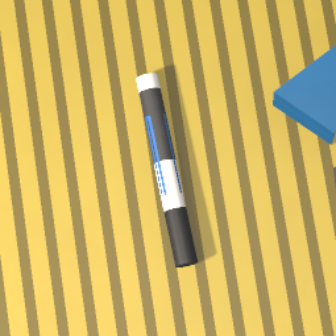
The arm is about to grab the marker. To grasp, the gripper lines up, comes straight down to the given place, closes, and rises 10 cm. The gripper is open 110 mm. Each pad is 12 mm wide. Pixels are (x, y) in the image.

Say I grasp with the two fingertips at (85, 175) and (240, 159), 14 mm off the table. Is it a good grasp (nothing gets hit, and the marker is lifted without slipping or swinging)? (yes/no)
no
